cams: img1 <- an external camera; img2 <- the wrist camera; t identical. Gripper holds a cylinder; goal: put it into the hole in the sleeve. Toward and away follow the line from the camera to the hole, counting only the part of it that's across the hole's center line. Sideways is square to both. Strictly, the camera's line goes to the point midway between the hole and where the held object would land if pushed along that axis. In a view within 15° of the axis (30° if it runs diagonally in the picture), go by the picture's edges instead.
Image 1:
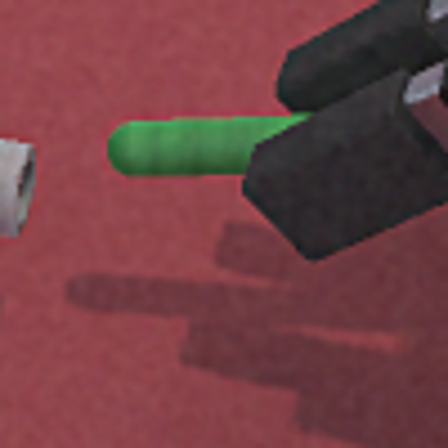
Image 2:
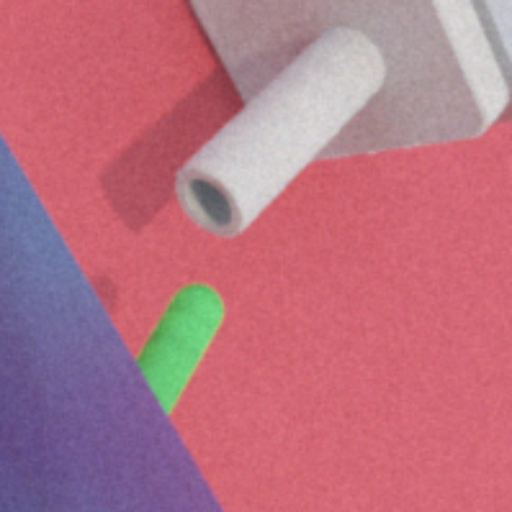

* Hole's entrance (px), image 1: (25, 191)
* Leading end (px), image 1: (107, 150)
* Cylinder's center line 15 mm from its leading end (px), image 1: (225, 146)
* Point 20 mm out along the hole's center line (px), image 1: (182, 218)
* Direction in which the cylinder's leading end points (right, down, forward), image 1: [-0.97, 0.03, 0.22]
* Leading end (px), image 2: (207, 291)
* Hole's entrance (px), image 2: (207, 203)
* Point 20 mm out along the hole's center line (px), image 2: (115, 294)
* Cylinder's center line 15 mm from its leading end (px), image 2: (158, 375)
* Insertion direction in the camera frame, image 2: [0.60, -0.63, 0.49]
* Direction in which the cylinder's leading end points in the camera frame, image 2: [0.44, -0.72, 0.54]
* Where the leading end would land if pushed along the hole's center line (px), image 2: (243, 253)
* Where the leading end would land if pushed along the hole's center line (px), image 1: (42, 139)
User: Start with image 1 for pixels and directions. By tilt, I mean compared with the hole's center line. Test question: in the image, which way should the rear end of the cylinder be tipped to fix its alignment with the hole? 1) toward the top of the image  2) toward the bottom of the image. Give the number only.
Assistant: 2
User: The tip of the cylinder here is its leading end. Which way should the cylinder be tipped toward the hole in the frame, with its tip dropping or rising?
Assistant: rising
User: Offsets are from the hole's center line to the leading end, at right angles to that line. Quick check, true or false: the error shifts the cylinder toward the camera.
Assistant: False
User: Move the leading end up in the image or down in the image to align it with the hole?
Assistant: Down
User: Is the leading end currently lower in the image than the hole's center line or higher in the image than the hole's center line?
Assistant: Higher
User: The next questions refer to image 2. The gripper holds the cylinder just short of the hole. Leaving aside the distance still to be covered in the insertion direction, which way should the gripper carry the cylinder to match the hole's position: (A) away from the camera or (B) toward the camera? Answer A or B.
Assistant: B
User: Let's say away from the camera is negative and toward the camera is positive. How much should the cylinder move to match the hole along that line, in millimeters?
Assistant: +3 mm
